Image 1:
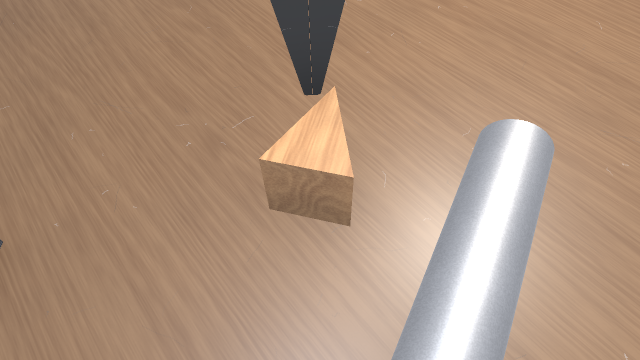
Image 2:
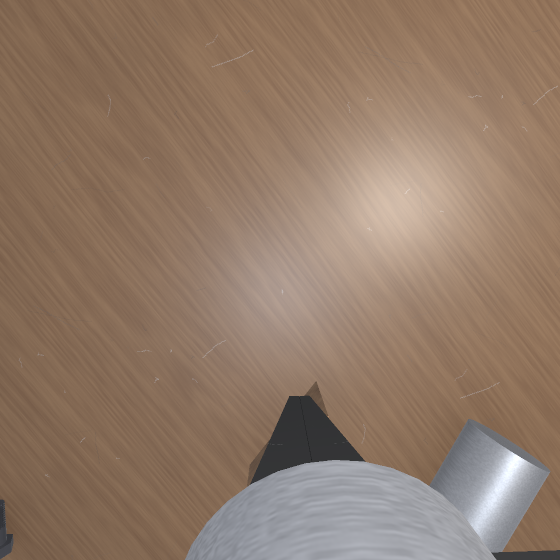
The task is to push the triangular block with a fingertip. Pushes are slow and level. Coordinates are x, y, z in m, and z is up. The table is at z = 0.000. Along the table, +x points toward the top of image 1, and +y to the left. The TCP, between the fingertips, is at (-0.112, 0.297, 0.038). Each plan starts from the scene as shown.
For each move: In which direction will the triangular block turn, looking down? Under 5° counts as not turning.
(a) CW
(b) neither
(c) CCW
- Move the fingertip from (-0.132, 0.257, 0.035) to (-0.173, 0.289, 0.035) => a
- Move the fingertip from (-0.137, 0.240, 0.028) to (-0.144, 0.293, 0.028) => c
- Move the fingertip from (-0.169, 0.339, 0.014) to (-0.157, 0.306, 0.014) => c
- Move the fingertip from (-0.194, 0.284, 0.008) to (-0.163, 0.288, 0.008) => c
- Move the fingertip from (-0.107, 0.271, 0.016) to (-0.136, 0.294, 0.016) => c
